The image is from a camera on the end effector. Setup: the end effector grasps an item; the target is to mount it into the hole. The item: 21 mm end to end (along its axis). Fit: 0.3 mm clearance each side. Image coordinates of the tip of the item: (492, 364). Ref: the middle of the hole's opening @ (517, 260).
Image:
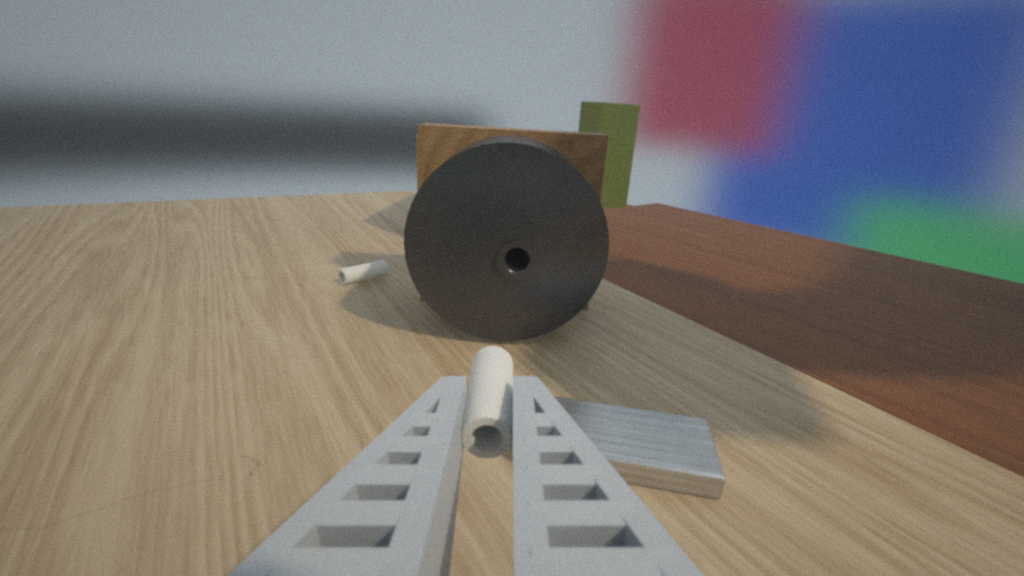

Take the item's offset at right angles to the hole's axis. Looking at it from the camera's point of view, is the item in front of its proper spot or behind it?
front
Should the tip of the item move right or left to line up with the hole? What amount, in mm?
4.4 mm right
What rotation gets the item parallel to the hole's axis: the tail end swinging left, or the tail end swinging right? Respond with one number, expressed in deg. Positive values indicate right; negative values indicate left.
-1
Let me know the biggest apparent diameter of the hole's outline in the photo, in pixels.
25
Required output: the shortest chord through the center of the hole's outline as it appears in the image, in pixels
24
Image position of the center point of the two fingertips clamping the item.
(489, 394)
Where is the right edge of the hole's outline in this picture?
(529, 261)
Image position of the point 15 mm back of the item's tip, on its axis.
(488, 412)
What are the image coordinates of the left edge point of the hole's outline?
(504, 259)
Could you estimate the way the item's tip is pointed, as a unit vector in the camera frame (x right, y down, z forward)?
[0.00, -0.35, 0.94]
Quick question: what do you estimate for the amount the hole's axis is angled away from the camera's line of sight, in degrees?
17
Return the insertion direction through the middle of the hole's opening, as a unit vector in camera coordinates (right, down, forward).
[0.01, -0.35, 0.94]
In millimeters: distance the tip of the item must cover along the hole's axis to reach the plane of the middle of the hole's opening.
71.2 mm
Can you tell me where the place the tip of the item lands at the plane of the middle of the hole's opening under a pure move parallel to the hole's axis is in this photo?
(503, 253)
